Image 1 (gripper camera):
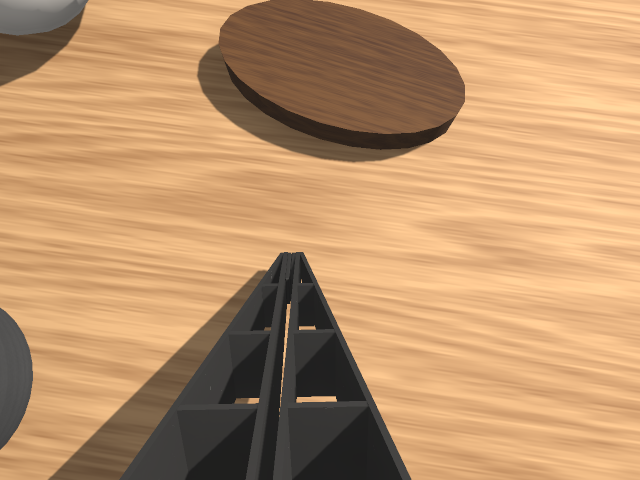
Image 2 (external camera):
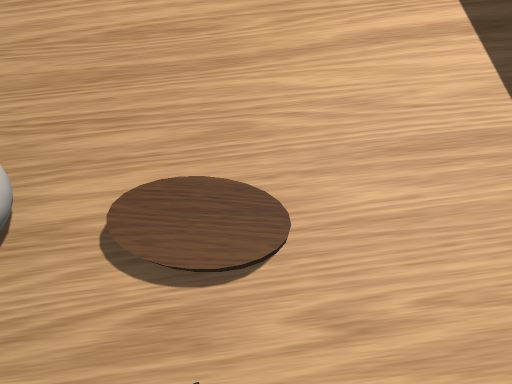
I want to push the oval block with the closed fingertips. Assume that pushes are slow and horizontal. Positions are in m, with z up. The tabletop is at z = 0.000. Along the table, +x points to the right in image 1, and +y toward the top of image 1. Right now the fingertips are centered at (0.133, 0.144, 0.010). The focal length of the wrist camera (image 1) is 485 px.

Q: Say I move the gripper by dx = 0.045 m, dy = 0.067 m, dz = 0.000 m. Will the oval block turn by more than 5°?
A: Yes.

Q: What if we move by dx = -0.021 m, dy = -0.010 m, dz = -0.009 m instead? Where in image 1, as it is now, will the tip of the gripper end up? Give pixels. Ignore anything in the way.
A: (241, 292)
